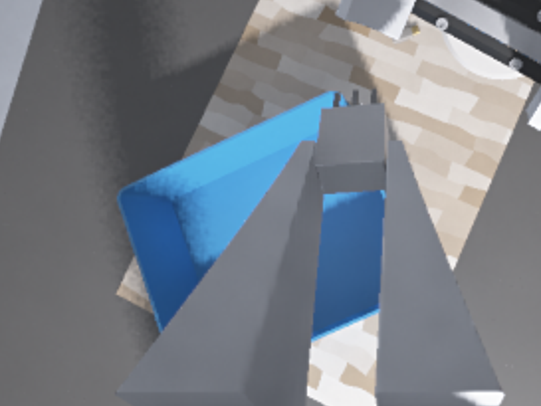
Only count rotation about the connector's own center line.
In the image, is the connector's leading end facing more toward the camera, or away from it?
Away

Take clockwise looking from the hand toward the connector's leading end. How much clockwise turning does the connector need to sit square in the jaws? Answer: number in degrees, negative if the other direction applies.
5
